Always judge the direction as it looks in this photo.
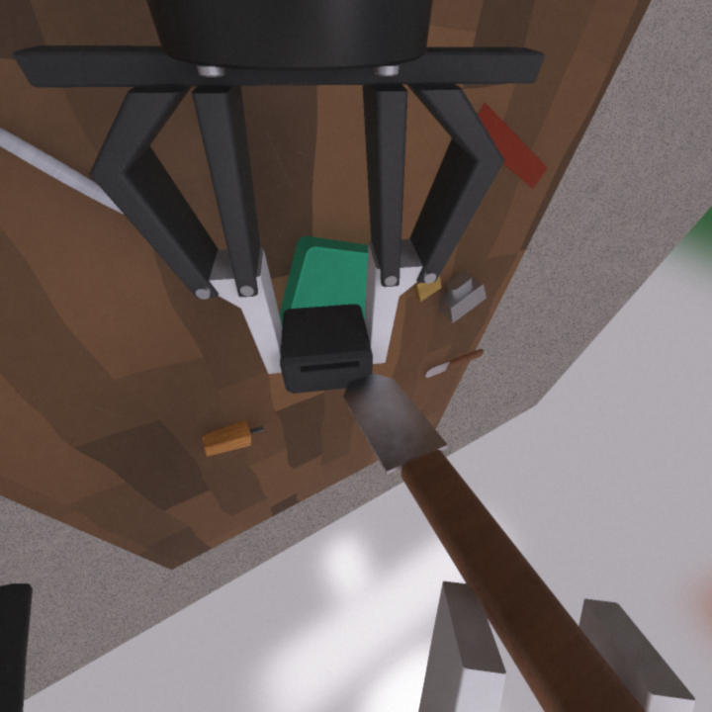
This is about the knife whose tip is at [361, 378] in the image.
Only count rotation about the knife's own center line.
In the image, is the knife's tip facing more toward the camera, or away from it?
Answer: Away
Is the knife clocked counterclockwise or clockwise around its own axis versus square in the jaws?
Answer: Counterclockwise
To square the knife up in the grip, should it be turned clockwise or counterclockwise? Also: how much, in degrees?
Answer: Clockwise, 6°
